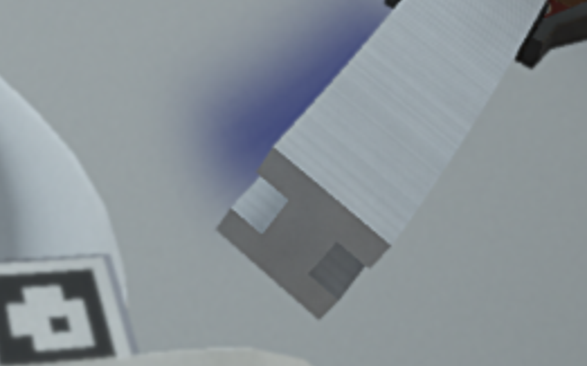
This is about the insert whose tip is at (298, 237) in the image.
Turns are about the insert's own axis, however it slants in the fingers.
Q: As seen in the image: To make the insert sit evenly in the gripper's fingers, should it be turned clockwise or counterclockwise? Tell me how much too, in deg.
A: Counterclockwise, 16°
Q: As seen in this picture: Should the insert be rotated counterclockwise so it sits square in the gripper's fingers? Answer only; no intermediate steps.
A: Yes
